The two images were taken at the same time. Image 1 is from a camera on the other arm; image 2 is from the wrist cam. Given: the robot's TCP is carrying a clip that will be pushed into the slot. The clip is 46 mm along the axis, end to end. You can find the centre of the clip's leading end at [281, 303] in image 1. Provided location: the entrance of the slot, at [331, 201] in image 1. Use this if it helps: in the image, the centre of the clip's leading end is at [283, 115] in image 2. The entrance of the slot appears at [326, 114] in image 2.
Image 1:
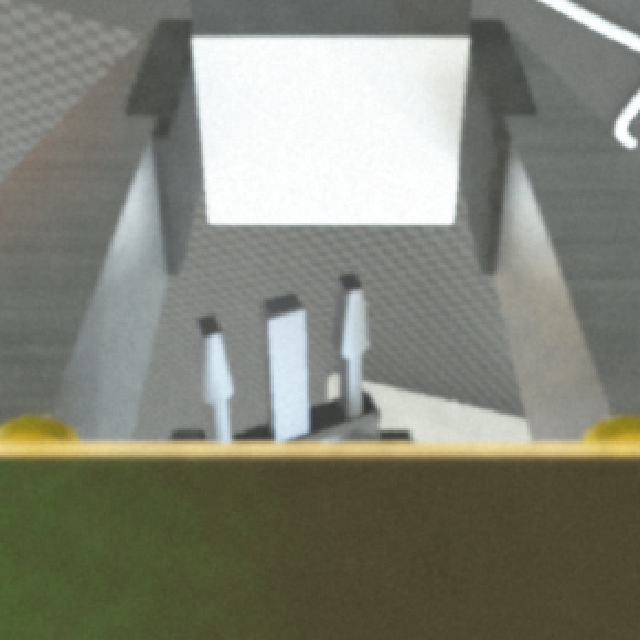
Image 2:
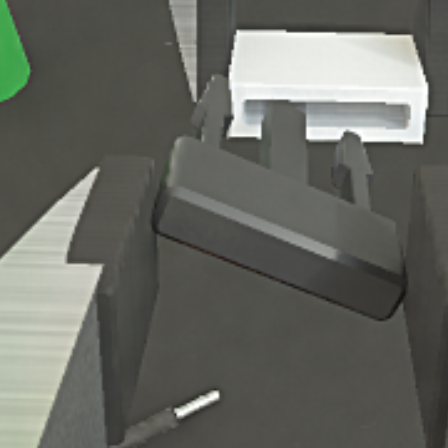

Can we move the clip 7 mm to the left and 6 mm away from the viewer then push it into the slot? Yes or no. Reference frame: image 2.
No. That move goes the wrong way. Twist the clip 23.1° anticlockwise, as seen from its back end. Move the clip 7 mm to the right and 6 mm away from the viewer. Then slide it straight in.
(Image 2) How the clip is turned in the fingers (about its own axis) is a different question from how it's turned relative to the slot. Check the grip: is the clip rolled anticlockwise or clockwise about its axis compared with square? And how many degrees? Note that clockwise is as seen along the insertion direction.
22.8° clockwise
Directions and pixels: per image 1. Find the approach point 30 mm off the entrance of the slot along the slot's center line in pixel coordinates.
[331, 343]
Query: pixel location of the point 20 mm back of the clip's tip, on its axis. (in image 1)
[286, 391]
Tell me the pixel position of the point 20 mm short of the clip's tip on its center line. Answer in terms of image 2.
[282, 168]
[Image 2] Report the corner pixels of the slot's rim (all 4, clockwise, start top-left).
[243, 98], [411, 103], [409, 129], [242, 125]
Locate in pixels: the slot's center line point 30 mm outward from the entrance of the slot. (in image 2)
[331, 189]
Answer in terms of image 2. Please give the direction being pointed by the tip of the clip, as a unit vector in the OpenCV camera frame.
[0.01, -0.49, 0.87]
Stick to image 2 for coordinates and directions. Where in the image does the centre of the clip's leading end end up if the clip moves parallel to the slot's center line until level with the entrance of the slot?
[284, 82]
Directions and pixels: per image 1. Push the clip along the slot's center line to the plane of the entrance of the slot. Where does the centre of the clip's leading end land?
[278, 226]
